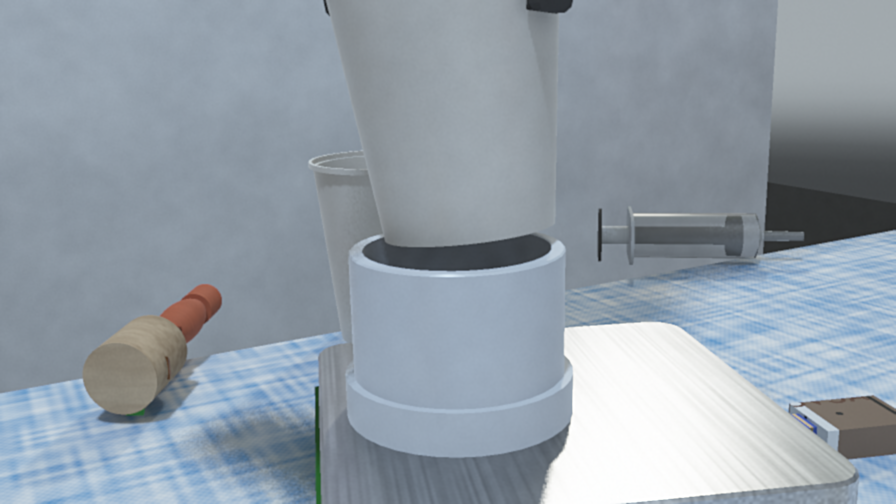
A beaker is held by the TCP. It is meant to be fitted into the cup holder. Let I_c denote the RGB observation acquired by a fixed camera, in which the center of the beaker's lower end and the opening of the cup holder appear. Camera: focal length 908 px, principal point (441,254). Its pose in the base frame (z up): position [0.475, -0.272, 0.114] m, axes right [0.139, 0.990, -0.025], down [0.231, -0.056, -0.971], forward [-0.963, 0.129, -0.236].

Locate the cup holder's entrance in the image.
(456,247)
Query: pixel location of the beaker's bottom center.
(469,230)
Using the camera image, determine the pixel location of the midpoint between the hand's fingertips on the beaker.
(439,15)
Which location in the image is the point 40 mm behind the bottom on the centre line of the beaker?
(450,53)
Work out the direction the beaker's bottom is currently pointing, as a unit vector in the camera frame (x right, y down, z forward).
[0.11, 0.98, 0.17]
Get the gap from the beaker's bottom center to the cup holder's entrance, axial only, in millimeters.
2.3 mm
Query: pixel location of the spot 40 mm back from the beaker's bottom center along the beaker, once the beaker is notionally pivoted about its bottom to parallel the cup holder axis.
(466,52)
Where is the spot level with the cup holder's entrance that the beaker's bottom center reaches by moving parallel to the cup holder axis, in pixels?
(469,239)
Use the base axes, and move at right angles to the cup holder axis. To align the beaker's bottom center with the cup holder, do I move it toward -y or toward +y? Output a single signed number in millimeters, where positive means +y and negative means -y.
-4.1
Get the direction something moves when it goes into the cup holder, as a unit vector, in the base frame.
[0.00, 0.00, -1.00]
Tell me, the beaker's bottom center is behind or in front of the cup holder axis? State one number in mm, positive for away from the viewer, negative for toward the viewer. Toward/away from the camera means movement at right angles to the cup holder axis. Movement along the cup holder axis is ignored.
7.1
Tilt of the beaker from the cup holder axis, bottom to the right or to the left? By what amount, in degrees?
Right, 5.3°
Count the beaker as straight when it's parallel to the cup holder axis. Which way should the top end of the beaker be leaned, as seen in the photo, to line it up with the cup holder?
Right
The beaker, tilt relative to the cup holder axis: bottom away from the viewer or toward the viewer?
Toward
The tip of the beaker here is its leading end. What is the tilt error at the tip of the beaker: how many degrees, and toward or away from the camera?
3.6° toward the camera
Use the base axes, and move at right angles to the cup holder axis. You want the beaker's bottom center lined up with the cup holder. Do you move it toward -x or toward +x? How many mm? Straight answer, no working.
+x, 6.5 mm
